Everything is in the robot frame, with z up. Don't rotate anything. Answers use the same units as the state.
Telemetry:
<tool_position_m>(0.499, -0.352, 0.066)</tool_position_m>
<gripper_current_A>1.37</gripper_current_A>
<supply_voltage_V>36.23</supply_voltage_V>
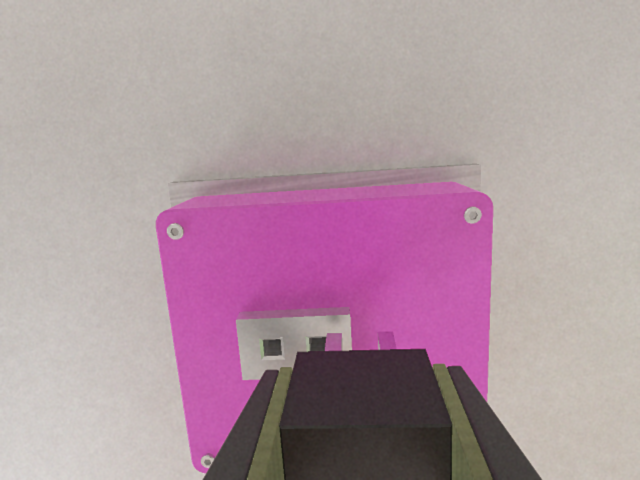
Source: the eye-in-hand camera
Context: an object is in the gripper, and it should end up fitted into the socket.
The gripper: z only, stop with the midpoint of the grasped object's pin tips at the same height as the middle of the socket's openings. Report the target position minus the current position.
(0.000, 0.000, -0.007)

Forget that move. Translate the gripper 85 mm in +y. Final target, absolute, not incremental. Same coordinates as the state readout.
(0.499, -0.267, 0.066)
